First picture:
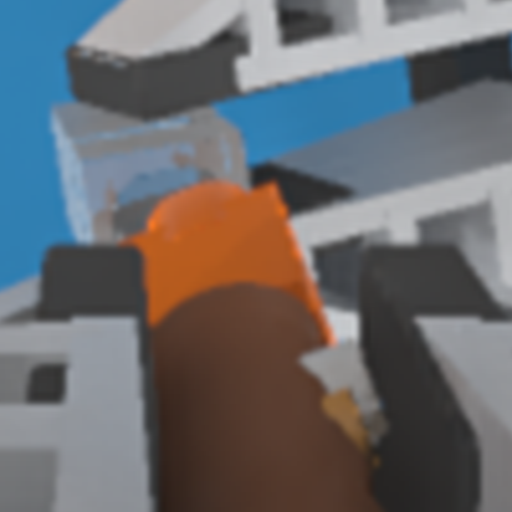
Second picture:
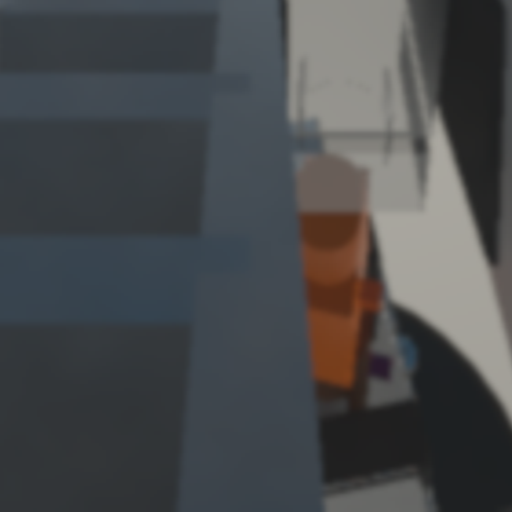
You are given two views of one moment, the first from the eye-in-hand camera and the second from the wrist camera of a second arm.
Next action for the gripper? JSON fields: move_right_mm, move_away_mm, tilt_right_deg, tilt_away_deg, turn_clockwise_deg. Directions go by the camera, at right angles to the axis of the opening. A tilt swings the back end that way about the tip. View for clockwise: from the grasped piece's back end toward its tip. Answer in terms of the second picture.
{"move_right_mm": 0.9, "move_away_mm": 1.3, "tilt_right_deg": -2, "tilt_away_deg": -9, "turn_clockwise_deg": 13}
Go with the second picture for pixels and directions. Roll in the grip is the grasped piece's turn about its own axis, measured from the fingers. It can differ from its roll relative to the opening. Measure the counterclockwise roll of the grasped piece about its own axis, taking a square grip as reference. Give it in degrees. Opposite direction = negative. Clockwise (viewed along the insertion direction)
22
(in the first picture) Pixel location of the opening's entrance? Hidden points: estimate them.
(172, 215)
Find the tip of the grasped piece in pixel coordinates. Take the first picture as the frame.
(202, 223)
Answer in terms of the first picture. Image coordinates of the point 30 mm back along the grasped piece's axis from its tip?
(247, 442)
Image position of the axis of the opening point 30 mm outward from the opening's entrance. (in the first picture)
(279, 370)
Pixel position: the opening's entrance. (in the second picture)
(342, 132)
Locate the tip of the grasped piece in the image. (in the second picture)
(327, 200)
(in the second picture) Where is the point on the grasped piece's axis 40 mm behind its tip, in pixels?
(329, 390)
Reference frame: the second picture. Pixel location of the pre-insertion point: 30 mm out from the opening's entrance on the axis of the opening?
(329, 354)
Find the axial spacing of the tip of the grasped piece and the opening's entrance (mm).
6 mm
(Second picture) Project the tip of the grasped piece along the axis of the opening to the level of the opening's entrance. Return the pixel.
(330, 146)
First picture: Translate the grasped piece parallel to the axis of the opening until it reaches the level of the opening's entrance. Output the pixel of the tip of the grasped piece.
(184, 199)
